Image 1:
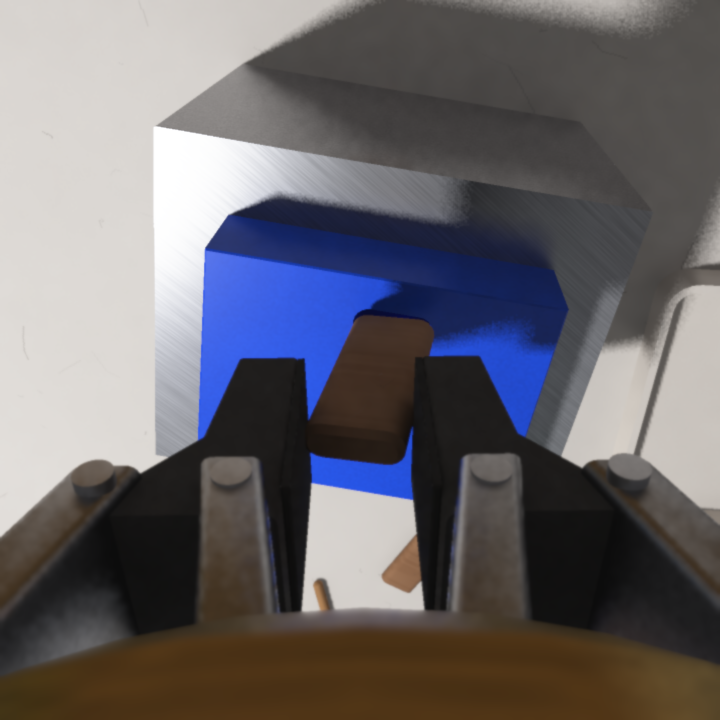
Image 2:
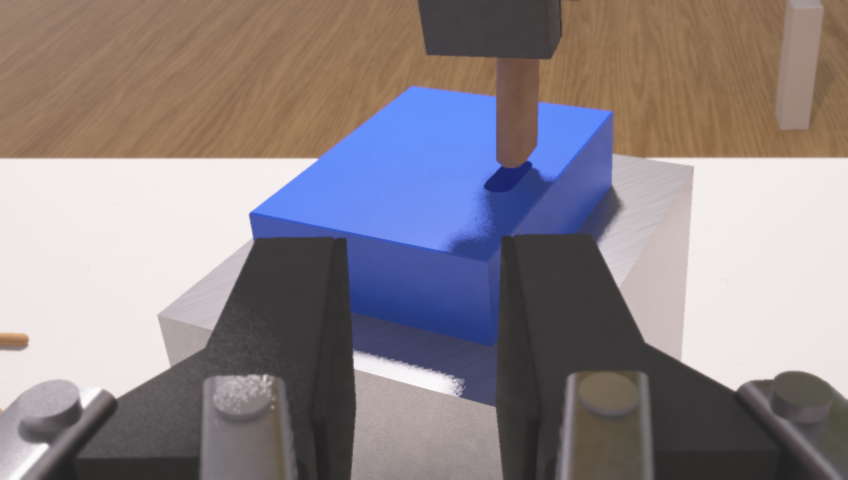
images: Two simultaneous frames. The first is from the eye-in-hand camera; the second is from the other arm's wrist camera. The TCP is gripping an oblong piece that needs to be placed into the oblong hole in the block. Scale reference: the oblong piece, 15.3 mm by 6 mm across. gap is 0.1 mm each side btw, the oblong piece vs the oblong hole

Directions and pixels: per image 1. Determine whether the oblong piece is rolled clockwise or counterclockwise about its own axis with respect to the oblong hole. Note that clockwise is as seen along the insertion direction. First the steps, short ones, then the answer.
Across its tip, its midline runs from [359, 326] to [428, 332]
Matched to the oblong hole, that would run from [360, 321] to [428, 337]
So it's rolled about 9° counterclockwise
Answer: Counterclockwise

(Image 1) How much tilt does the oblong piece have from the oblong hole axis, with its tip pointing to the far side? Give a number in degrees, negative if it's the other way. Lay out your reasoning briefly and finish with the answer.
Tip at [393, 329]
30 mm back along its center line: [361, 420]
If it were straight, that would be at [386, 424]
The difference has a component of 0.9 px to the near side
At about 5.4 px/mm, that's 0.9 / 5.4 = 0.2 mm
Its tail end leans asin(0.2 / 30) = 0° that way
Answer: 0

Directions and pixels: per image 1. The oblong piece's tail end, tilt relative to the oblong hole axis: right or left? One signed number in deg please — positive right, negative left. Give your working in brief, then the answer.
Tip at [393, 329]
30 mm back along its center line: [361, 420]
If it were straight, that would be at [386, 424]
The difference has a component of 24.4 px left
At about 6.65 px/mm, that's 24.4 / 6.65 = 3.7 mm
Its tail end leans asin(3.7 / 30) = 7° that way, so its tip points right
Answer: -7

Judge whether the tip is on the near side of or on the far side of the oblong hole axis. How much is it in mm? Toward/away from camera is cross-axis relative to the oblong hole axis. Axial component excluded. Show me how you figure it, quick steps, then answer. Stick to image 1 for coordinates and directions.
Image 1: tip at [393, 329], oblong hole at [392, 327]
Image 2: tip at [517, 156], oblong hole at [508, 175]
Let g be the gap along the axis, d the offset away from image 1's camera, and s the offset to the right in image 1
s ≈ 0.3 mm
In image 1 it looks 0.3 mm out along the axis: 0.47 g + 0.88 d = 0.3
In image 2 it looks 3.6 mm out along the axis: 0.89 g + 0.15 d - 0.43 s = 3.6
Solving: g = 4.5 mm, d = -2.1 mm
Answer: Near side, 2.1 mm

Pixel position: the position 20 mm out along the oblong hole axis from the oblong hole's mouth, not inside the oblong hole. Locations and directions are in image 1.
[387, 383]

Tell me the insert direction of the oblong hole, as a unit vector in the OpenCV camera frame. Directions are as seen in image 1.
[0.08, -0.51, 0.86]

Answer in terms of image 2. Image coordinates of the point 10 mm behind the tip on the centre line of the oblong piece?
[517, 108]

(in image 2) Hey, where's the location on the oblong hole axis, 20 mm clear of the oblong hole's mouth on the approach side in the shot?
[504, 83]

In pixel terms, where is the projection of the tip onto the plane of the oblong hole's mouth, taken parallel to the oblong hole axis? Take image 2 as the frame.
[517, 176]

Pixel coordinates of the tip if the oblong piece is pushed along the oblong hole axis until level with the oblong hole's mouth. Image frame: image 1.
[394, 318]

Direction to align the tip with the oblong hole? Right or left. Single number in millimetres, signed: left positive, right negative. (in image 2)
+1.9

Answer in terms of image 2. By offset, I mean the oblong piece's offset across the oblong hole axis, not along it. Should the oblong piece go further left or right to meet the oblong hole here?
left
